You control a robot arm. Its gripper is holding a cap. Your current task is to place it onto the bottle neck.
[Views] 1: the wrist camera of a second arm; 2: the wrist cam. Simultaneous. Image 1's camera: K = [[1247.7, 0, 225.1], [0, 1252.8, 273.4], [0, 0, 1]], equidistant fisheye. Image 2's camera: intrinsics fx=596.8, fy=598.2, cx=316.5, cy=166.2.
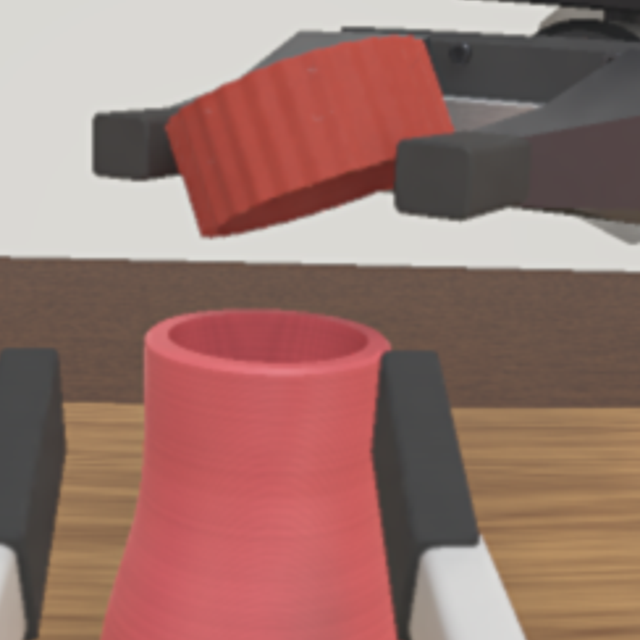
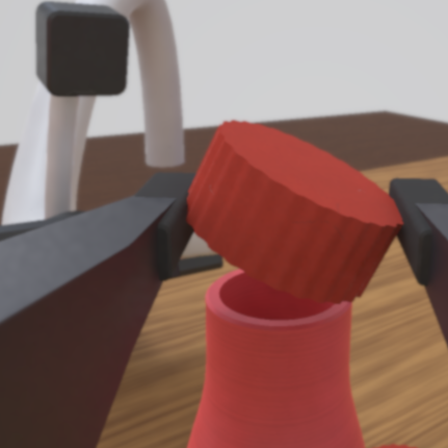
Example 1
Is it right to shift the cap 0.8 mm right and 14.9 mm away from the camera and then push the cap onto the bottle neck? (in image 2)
Not yet. Tilt the cap's top 25.0° left and 2.9° away from the camera, pivoting on its leading end. Then make that move, and guide it straight on.
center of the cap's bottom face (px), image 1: (331, 195)
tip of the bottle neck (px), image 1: (268, 336)
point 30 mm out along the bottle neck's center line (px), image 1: (276, 112)
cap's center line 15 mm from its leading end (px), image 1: (298, 96)
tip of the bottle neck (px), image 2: (279, 291)
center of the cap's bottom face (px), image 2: (276, 241)
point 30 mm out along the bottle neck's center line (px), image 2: (281, 162)
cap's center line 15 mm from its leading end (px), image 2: (311, 175)
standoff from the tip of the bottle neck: 17.7 mm
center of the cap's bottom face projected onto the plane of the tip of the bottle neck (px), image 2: (275, 323)
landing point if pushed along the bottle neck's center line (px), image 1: (325, 317)
